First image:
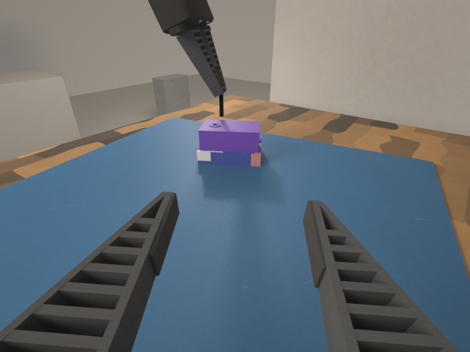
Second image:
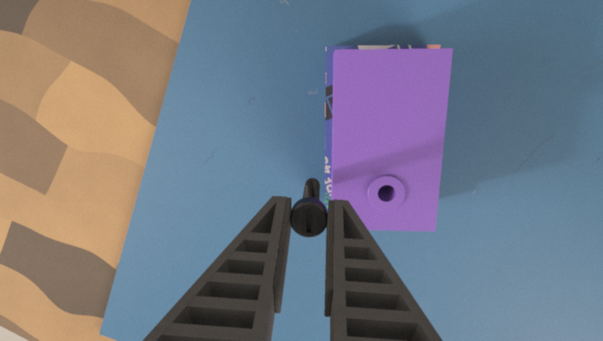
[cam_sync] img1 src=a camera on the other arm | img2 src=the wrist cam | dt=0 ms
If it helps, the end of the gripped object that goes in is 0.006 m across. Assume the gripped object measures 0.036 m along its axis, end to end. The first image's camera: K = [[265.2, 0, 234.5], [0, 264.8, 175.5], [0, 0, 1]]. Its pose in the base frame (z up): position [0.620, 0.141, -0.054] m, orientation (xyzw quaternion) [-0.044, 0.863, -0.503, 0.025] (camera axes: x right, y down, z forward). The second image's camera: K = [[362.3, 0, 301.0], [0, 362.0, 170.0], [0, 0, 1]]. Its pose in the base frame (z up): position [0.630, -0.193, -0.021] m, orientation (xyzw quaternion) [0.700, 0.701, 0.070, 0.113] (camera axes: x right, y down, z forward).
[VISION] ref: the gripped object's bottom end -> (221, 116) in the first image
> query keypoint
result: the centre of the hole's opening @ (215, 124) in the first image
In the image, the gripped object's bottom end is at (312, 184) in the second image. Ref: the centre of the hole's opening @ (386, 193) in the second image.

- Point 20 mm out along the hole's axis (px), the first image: (214, 108)
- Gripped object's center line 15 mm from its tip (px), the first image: (221, 104)
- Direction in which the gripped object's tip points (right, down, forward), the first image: [0.00, 0.87, 0.49]
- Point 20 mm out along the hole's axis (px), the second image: (396, 212)
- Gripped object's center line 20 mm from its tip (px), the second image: (310, 202)
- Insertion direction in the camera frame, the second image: [0.06, -0.26, 0.96]
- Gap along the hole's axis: 1 mm
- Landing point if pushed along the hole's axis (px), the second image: (312, 183)
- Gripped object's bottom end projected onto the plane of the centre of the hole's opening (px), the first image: (221, 117)

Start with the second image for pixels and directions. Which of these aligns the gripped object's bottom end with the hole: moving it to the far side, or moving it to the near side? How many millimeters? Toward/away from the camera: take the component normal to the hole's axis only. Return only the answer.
10 mm to the far side

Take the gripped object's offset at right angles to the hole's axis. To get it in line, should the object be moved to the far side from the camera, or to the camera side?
To the far side from the camera, 10 mm.
